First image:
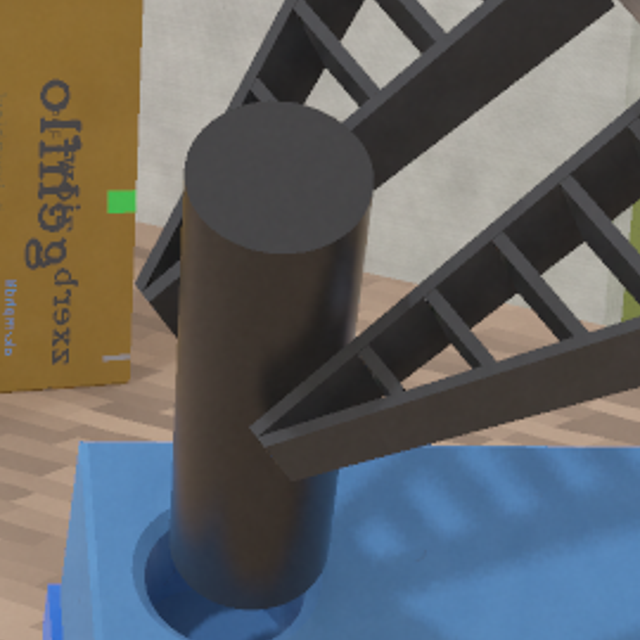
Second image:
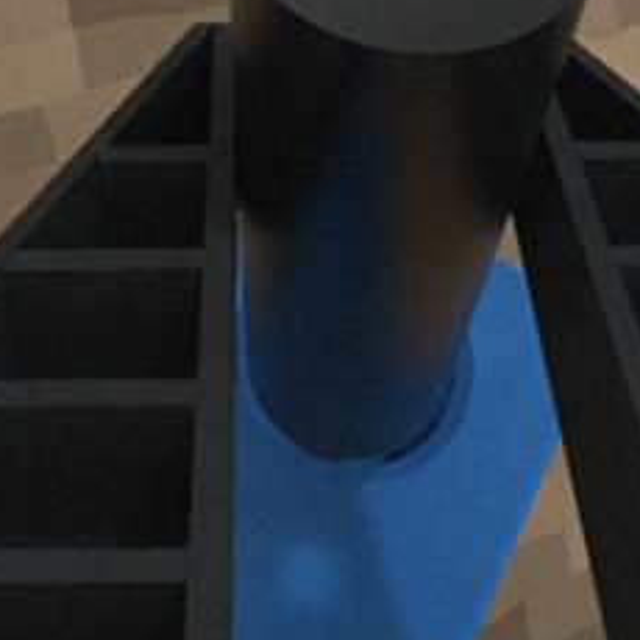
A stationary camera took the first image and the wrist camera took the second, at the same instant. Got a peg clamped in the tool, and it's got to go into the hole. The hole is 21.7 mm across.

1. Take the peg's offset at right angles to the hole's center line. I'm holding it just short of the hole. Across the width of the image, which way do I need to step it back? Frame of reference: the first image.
To the left.
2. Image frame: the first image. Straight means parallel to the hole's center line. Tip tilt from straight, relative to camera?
4.6° away from the camera.
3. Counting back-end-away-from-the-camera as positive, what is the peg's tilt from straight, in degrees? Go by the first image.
-4.6 degrees
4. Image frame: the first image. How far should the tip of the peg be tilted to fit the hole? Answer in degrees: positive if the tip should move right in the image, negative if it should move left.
-3.8°
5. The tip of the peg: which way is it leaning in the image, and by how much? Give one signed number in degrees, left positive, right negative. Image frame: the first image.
-3.8°
